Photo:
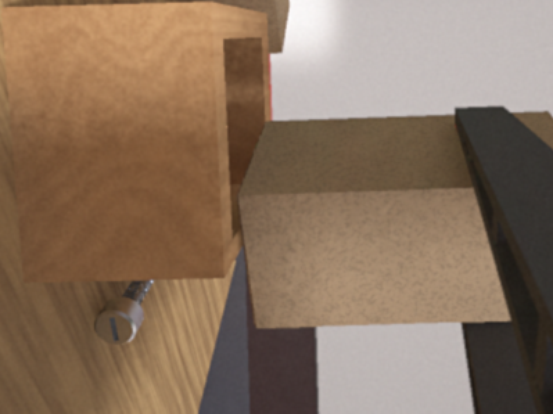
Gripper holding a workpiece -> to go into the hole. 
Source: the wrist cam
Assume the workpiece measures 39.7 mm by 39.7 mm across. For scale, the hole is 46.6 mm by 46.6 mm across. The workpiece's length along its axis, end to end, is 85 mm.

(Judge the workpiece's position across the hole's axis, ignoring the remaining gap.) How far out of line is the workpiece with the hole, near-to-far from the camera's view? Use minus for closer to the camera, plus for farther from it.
+7 mm

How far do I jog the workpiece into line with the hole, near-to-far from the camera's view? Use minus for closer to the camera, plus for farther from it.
-7 mm

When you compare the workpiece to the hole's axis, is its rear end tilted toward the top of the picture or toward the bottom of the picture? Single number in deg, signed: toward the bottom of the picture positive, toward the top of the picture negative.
-1

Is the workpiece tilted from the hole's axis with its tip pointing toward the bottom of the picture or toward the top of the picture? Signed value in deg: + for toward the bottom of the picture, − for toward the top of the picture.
1

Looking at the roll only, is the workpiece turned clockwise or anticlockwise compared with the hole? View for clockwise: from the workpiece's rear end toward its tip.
Anticlockwise

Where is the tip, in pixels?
[259, 216]

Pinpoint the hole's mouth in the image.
[249, 123]

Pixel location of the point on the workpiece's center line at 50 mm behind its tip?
[439, 210]

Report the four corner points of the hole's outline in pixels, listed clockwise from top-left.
[222, 38], [261, 37], [267, 183], [232, 240]

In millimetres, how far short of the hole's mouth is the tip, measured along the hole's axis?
2 mm

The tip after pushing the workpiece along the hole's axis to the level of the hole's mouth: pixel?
[253, 216]

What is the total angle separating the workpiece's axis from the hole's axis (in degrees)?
1°
